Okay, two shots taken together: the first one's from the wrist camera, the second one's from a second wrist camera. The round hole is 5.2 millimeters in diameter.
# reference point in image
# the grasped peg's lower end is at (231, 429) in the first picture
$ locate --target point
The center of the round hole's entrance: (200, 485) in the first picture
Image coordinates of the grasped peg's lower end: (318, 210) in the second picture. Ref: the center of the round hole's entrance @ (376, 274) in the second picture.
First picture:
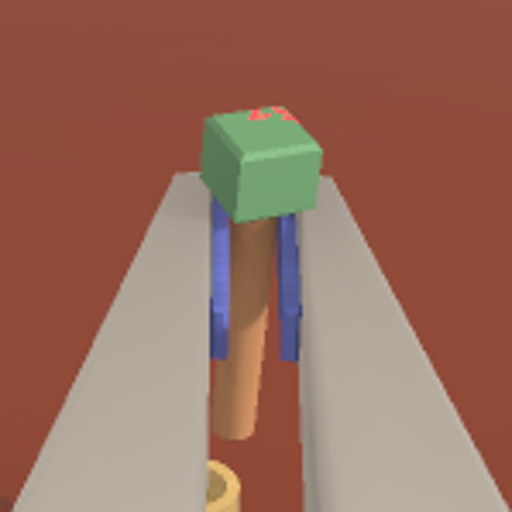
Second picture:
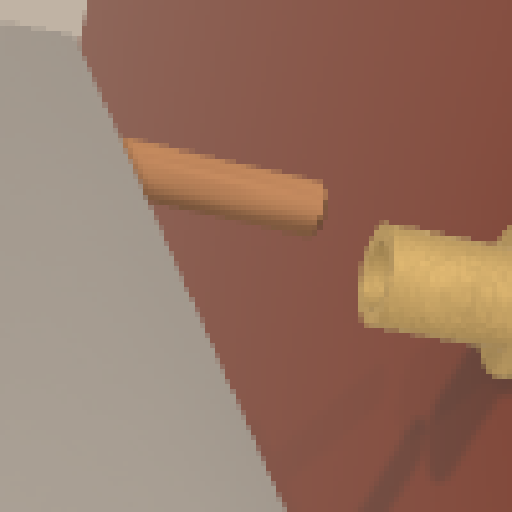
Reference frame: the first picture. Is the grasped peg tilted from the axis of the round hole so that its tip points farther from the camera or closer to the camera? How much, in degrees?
0°
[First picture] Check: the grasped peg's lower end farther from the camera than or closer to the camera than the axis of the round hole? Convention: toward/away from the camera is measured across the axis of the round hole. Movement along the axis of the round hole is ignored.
farther
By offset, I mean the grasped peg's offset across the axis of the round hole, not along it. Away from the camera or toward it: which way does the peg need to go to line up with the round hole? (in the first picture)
toward
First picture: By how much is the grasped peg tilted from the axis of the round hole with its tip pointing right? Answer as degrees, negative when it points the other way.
-2
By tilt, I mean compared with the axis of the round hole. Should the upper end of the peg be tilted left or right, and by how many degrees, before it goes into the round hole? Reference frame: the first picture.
Left, 2 degrees
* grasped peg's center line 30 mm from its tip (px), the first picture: (259, 164)
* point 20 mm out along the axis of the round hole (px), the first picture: (206, 318)
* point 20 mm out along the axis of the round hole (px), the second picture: (113, 225)
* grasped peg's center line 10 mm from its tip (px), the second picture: (189, 181)
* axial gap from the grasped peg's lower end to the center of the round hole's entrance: 4.9 mm
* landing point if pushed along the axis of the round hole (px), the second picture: (382, 222)
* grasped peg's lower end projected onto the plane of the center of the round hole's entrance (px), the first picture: (229, 468)
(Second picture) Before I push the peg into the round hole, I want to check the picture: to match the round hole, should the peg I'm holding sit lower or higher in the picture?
lower
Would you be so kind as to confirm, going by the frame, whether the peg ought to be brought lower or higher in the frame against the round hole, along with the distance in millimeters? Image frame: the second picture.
Lower, 3.9 mm
